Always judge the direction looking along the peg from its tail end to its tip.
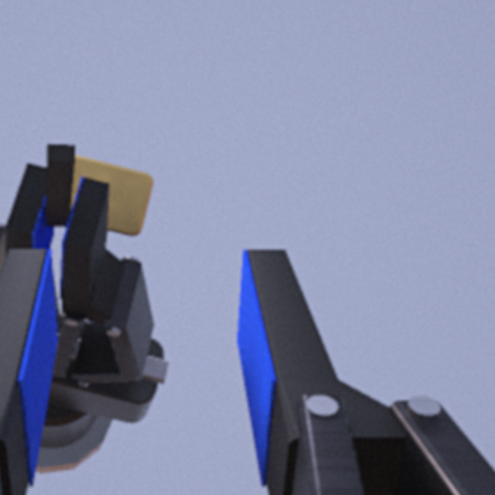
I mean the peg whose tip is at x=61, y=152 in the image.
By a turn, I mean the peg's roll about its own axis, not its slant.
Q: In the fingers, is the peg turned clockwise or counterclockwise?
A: clockwise
